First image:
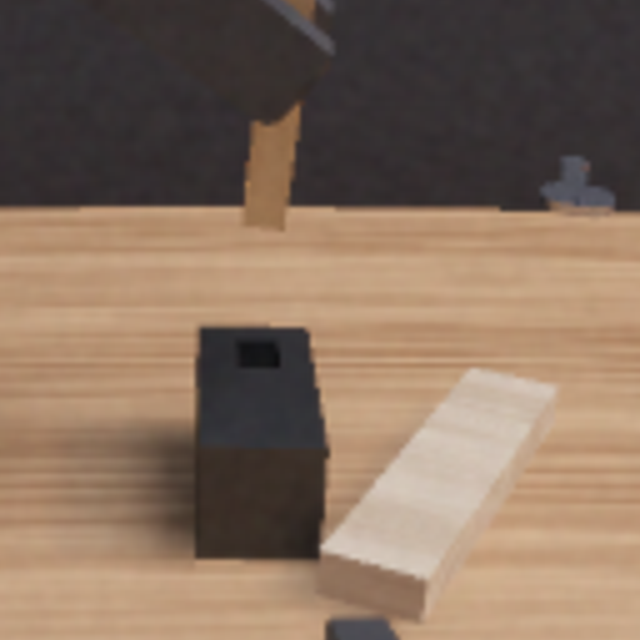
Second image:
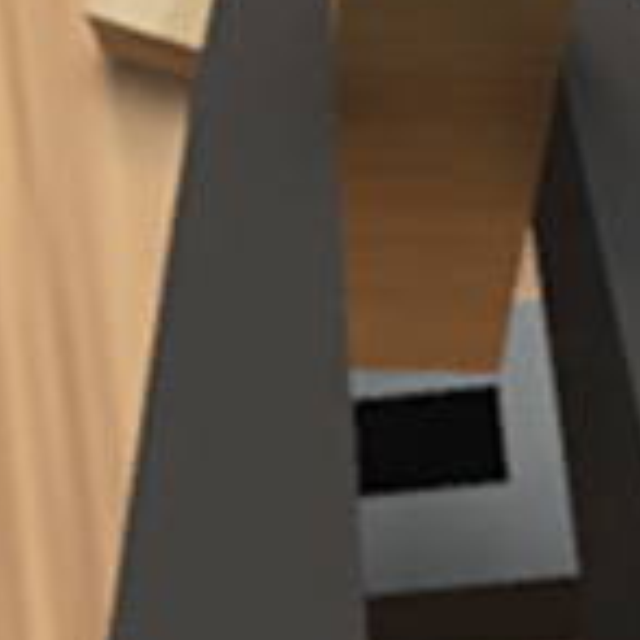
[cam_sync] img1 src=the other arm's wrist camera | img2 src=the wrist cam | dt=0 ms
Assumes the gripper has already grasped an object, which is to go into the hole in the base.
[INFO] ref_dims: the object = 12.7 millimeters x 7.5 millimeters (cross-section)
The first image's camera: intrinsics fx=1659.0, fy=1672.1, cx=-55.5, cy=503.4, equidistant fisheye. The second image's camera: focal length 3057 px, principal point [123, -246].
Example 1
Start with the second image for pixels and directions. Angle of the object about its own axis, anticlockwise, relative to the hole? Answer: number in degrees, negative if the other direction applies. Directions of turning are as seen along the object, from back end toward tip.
-5
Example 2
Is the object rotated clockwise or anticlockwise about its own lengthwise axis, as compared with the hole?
clockwise
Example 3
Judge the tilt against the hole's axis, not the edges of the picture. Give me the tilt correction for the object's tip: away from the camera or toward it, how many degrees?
Away from the camera, 3°
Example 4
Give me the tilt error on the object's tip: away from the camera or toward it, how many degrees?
Toward the camera, 3°
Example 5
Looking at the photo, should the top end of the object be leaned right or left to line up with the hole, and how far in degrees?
Left, 10°
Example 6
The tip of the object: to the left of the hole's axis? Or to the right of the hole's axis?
right
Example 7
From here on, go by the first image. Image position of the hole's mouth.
[258, 354]
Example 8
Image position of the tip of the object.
[263, 211]
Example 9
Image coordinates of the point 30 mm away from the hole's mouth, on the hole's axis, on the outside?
[264, 198]
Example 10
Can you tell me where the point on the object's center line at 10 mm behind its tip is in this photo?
[270, 161]
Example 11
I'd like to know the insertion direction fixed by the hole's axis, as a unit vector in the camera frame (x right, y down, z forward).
[0.04, 0.88, 0.48]
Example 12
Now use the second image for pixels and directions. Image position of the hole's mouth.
[419, 441]
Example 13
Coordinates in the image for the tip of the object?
[404, 320]
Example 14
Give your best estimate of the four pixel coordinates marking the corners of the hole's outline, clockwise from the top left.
[329, 400], [499, 382], [510, 483], [338, 501]
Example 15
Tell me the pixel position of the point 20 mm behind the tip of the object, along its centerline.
[421, 190]
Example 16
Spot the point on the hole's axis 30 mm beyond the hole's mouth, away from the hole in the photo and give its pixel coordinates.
[377, 313]
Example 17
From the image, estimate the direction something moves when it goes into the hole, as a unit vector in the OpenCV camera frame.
[0.18, 0.48, 0.86]
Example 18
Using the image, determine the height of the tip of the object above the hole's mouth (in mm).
28.1
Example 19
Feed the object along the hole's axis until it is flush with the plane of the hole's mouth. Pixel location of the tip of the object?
[440, 440]
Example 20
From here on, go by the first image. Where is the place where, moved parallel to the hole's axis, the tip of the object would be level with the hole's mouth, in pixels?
[258, 357]
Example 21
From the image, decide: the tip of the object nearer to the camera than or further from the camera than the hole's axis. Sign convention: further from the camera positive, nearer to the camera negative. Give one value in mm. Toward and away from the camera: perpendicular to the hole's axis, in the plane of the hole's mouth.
-1.7
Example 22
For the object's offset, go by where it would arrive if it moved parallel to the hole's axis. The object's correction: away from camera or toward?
Away from the camera.
